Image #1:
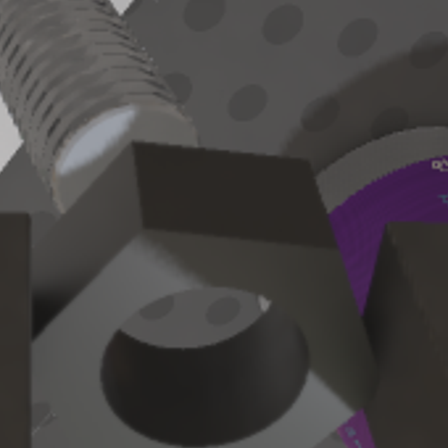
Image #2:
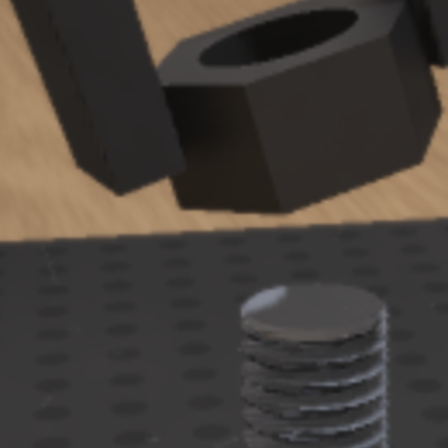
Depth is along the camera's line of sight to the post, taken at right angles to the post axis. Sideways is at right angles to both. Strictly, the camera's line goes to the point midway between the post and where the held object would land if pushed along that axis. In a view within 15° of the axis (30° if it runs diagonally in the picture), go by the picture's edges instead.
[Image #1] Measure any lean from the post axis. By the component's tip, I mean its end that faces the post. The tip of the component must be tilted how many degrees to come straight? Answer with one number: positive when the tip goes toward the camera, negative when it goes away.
+10°
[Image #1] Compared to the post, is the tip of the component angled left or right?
Right.
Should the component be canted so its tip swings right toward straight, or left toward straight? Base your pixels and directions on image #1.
Left
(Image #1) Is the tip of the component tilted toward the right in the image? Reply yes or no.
yes
